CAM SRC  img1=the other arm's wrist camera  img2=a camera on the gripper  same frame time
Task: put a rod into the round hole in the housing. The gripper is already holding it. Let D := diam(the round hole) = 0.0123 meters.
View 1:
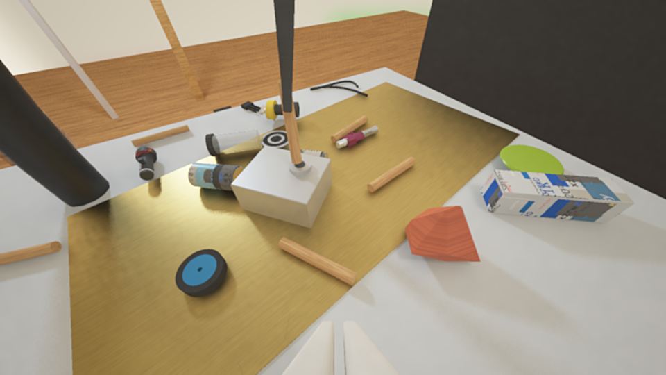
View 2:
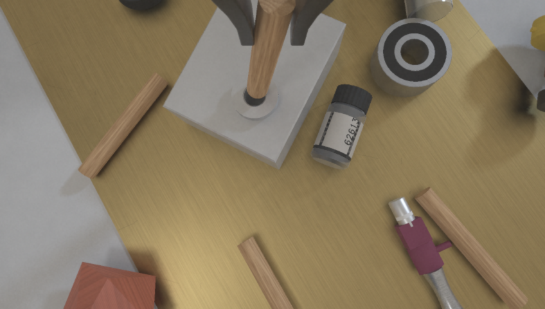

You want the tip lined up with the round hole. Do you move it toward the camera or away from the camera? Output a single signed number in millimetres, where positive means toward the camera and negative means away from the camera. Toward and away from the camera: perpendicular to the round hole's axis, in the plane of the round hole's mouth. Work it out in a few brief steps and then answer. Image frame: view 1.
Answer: View 1: tip at x=296, y=161, round hole at x=299, y=164
View 2: tip at x=257, y=88, round hole at x=254, y=95
Let g be the gap along the axis, d the offset away from view 1's camera, and s the offset to the right in view 1
s ≈ -2.9 mm
In view 1 it looks 3.8 mm out along the axis: 0.76 g + 0.64 d = 3.8
In view 2 it looks 2.9 mm across the axis (right is positive): 0.95 d - 0.3 s = 2.9
Solving: g = 3.2 mm, d = 2.1 mm
Answer: 2.1
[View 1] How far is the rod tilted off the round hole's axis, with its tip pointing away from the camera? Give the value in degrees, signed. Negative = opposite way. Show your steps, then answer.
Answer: Tip at x=296, y=161
50 mm back along its center line: x=290, y=118
If it were straight, that would be at x=290, y=122
The difference has a component of 4.7 px away from the camera
At about 0.51 px/mm, that's 4.7 / 0.51 = 9.2 mm
Its upper end leans asin(9.2 / 50) = 11° that way, so its tip points toward the camera
Answer: -11
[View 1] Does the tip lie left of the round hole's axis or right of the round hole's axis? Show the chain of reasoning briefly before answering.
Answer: Tip at x=296, y=161, round hole at x=299, y=164
Gap along the axis ≈ 3.2 mm
Pushed straight in, it lands at x=297, y=163
Its miss has a component of 2.5 px left
Scale that way ≈ 0.87 px/mm
Offset = 2.5 / 0.87 = 2.9 mm
Answer: Left
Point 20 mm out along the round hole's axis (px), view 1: x=297, y=150
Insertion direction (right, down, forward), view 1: [0.02, 0.69, 0.73]
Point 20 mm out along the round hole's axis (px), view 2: x=249, y=83
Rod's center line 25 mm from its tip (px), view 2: x=261, y=71
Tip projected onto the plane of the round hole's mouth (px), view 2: x=258, y=89
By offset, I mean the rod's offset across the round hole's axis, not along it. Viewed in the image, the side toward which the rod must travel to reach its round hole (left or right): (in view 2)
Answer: Left
